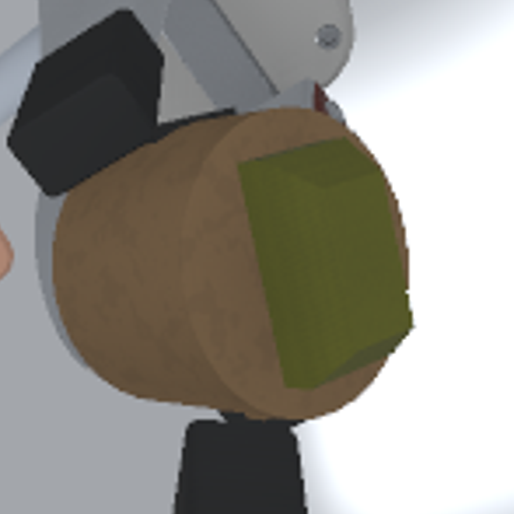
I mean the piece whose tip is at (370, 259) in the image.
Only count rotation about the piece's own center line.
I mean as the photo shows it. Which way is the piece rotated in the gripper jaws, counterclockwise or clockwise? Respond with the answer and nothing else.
clockwise

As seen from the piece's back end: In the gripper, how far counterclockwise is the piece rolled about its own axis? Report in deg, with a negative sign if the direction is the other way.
29

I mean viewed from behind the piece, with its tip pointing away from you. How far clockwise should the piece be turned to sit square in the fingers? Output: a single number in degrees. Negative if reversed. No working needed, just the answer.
29

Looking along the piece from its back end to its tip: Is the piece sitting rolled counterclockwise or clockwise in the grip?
counterclockwise
